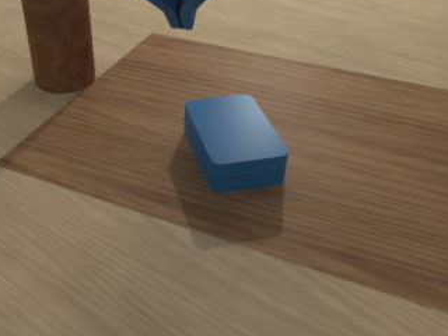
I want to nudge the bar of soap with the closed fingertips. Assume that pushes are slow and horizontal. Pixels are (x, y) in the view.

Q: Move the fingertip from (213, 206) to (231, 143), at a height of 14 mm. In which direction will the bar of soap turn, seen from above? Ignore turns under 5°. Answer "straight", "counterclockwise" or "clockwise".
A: straight
